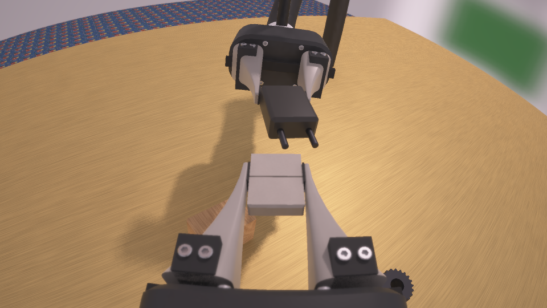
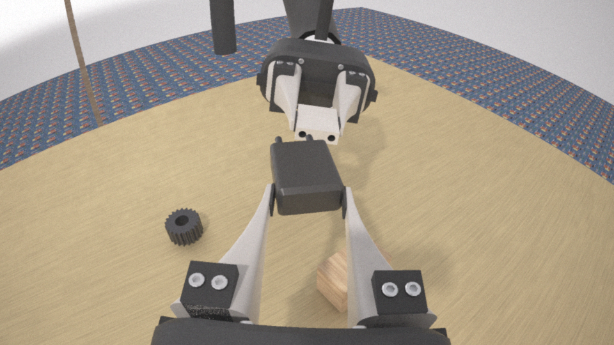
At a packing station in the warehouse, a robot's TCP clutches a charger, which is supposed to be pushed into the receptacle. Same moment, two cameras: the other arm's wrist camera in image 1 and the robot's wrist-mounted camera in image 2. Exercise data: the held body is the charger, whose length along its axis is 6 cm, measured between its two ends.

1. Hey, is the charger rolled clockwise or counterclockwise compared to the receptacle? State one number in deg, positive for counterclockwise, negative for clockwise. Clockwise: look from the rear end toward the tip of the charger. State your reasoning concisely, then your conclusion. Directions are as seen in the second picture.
Across its tip, its midline runs from (274, 139) to (312, 136)
Matched to the receptacle, that would run from (274, 137) to (311, 138)
So it's rolled about 6° counterclockwise
Answer: 6

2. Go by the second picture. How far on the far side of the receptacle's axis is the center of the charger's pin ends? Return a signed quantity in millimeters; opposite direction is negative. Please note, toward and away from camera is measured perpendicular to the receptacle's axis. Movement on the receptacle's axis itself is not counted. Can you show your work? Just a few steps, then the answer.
The second picture: tip at (293, 137), receptacle at (316, 136)
The first picture: tip at (300, 146), receptacle at (275, 159)
Let g be the gap along the axis, d the offset away from the second picture's camera, and s the offset to the right in the second picture
s ≈ -14.7 mm
In the second picture it looks 0.6 mm out along the axis: 0.5 g + 0.86 d + 0.06 s = 0.6
In the first picture it looks 7.6 mm out along the axis: 0.69 g - 0.72 d + 0.08 s = 7.6
Solving: g = 9.0 mm, d = -3.5 mm
Answer: -3.5

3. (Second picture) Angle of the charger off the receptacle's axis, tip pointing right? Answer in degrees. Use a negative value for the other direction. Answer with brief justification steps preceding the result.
Tip at (293, 137)
50 mm back along its center line: (307, 189)
If it were straight, that would be at (288, 188)
The difference has a component of 19.4 px right
At about 2.02 px/mm, that's 19.4 / 2.02 = 9.6 mm
Its rear end leans asin(9.6 / 50) = 11° that way, so its tip points left
Answer: -11

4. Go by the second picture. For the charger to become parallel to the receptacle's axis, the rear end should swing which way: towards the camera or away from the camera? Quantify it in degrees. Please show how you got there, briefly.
Tip at (293, 137)
50 mm back along its center line: (307, 189)
If it were straight, that would be at (288, 188)
The difference has a component of 1.0 px away from the camera
At about 1.56 px/mm, that's 1.0 / 1.56 = 0.6 mm
Its rear end leans asin(0.6 / 50) = 1° that way, so its tip points towards the camera
Answer: Towards, 1°
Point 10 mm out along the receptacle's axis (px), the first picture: (275, 147)
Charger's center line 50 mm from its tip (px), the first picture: (283, 101)
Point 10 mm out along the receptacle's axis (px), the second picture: (317, 144)
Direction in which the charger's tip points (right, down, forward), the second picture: [-0.17, -0.60, 0.78]
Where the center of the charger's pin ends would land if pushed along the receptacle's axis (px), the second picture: (294, 130)
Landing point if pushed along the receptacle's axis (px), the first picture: (301, 157)
